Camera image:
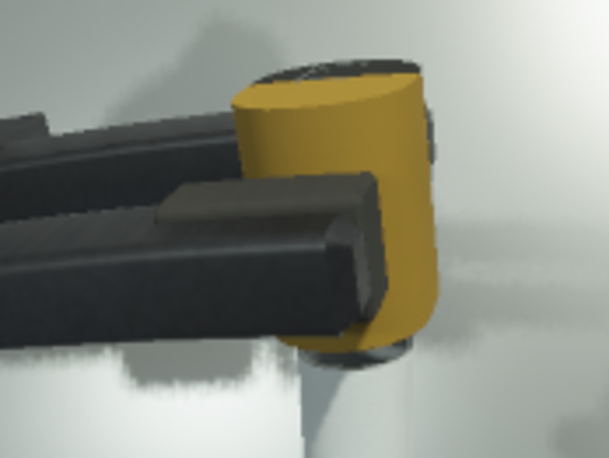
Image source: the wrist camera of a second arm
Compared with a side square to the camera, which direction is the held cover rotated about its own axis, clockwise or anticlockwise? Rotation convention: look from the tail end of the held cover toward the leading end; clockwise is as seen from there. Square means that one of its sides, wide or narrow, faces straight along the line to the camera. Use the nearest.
Clockwise

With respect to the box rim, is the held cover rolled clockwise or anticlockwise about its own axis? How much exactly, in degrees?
9° clockwise

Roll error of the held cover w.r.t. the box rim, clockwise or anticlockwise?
Clockwise

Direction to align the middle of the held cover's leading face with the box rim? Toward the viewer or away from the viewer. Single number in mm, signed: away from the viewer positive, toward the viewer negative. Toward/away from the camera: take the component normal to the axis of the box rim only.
-0.3

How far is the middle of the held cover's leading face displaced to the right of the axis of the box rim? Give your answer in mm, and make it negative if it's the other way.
0.1

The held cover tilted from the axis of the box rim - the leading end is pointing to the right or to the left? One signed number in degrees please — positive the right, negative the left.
5

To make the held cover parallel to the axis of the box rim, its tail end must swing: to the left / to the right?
Right

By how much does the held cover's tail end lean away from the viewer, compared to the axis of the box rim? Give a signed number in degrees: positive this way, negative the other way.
-6

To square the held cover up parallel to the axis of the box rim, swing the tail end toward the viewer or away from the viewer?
Away

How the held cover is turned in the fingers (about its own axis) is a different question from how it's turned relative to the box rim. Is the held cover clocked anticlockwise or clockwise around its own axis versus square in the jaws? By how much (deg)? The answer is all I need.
0°
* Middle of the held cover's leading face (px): [356, 306]
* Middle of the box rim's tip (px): [356, 341]
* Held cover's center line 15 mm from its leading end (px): [341, 188]
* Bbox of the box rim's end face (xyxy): [297, 316, 413, 370]
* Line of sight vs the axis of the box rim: 69°
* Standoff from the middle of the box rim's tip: 4.3 mm
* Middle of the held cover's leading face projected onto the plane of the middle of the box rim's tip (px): [357, 340]
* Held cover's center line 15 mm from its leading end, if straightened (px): [354, 184]
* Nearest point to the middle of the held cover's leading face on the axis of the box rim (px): [355, 307]
